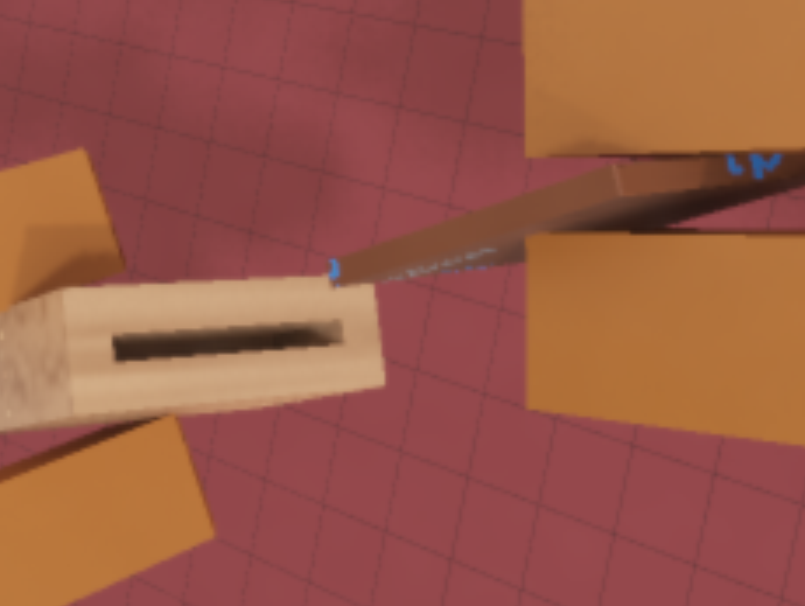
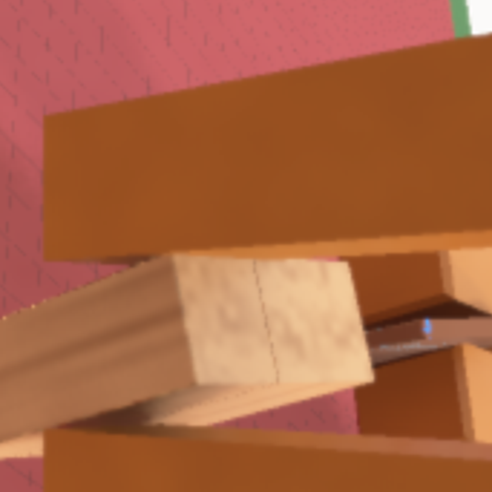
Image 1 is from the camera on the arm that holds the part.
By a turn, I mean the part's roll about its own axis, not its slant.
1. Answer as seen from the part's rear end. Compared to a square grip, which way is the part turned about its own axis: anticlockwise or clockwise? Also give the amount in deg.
anticlockwise, 4°

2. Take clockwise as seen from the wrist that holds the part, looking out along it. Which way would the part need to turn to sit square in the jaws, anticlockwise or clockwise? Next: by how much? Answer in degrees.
clockwise, 4°
